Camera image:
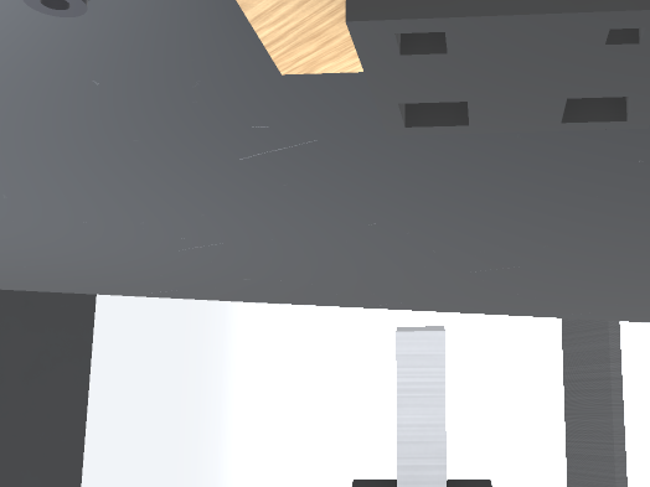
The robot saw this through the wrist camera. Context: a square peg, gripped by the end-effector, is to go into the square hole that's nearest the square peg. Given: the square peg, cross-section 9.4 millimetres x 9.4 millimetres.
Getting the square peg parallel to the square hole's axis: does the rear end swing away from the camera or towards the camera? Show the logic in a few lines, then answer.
If it were straight, the square peg would be seen about 84° from end-on
It's seen about 96° from end-on
Its rear end leans 96 - 84 = 12° away from the camera, so its tip points towards the camera
Final answer: Towards
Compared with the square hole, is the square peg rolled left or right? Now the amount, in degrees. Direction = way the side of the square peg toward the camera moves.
Right, 5°
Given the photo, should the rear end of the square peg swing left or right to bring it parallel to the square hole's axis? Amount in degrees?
0°
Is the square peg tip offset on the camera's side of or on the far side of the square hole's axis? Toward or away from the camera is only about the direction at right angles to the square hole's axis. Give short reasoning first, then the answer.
Tip at (420, 328), square hole at (421, 43)
Gap along the axis ≈ 60.7 mm
Pushed straight in, it lands at (420, 37)
Its miss has a component of 6.4 px towards the camera
Scale that way ≈ 2.13 px/mm
Offset = 6.4 / 2.13 = 3.0 mm
Final answer: Camera's side
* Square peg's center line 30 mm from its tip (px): (421, 483)
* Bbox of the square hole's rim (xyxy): [394, 31, 447, 55]
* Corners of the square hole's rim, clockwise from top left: (394, 33), (445, 31), (447, 53), (400, 55)
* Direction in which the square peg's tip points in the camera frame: [-0.01, -1.00, 0.00]
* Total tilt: 12°
